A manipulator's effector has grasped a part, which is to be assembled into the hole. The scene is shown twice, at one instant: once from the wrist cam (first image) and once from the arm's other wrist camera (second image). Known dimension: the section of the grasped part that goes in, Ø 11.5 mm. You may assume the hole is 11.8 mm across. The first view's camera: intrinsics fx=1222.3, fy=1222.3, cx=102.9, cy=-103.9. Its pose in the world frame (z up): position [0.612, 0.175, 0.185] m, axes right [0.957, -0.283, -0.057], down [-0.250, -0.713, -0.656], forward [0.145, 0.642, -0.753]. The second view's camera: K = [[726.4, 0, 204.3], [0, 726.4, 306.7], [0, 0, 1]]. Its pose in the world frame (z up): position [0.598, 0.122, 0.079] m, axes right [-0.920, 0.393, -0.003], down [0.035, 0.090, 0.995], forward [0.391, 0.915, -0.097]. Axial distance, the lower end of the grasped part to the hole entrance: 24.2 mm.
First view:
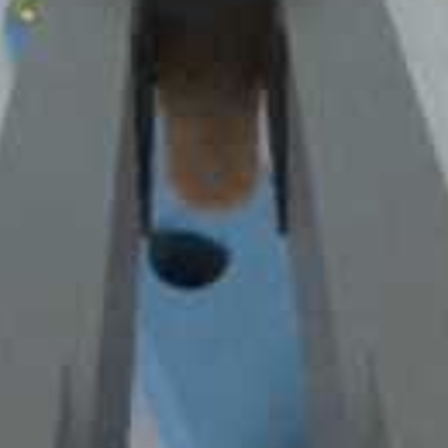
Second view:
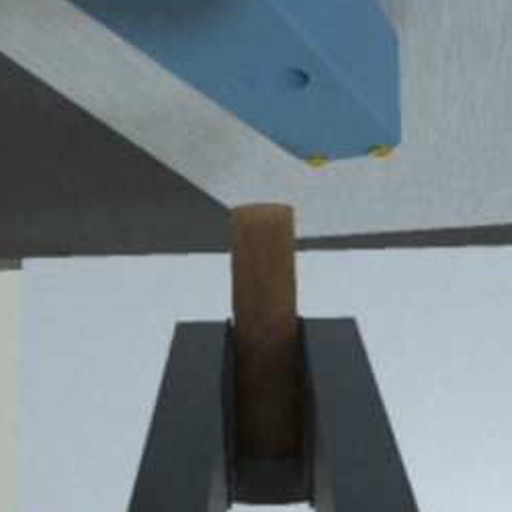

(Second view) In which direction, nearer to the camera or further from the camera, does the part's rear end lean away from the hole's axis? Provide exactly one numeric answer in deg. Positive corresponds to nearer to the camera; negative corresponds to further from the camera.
-2

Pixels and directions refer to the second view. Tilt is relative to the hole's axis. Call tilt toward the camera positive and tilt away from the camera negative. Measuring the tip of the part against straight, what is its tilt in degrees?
+2°

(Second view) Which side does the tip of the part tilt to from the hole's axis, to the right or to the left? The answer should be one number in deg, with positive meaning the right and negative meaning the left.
-1
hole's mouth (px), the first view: [188, 249]
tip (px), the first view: [212, 173]
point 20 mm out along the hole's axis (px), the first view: [187, 179]
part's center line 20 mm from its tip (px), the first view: [209, 79]
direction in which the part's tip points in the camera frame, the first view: [0.08, 0.68, 0.73]
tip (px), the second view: [261, 209]
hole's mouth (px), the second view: [277, 80]
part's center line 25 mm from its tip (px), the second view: [265, 350]
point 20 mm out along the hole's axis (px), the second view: [277, 188]
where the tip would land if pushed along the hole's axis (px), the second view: [260, 78]
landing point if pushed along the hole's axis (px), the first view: [210, 258]
